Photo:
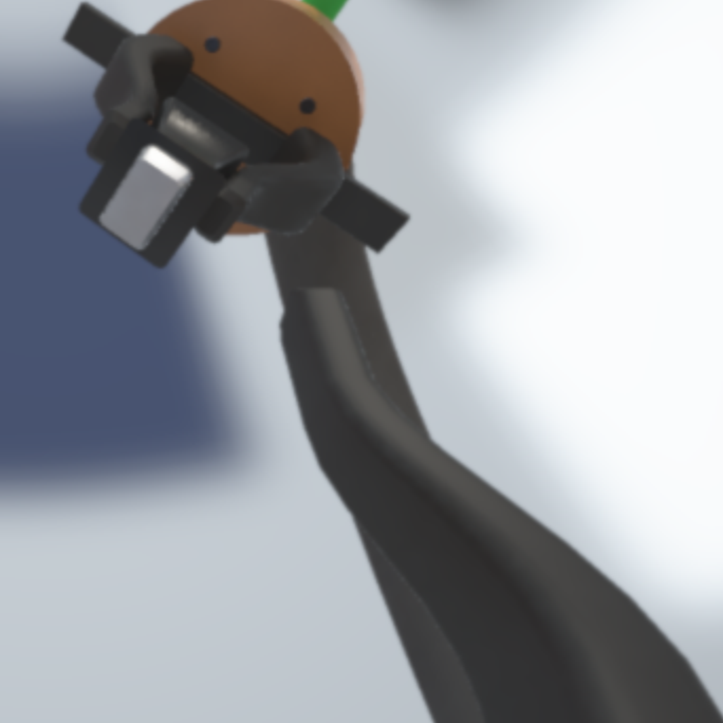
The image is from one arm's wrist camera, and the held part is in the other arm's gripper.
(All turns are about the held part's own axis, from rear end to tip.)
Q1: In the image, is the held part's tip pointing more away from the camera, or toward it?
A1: Toward
